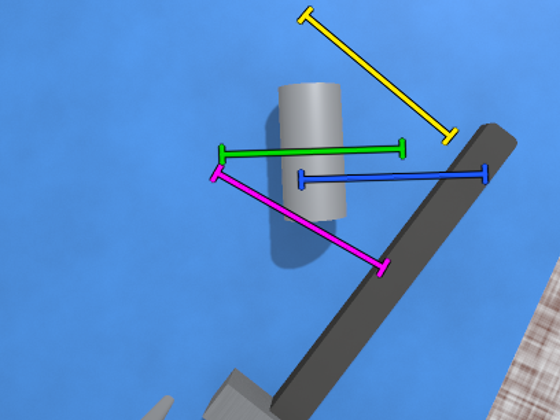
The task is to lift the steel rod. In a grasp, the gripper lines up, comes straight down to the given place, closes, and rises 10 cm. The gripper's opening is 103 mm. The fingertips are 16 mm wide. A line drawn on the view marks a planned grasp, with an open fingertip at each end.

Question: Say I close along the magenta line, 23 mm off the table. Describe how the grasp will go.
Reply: It slips out as the fingers close.
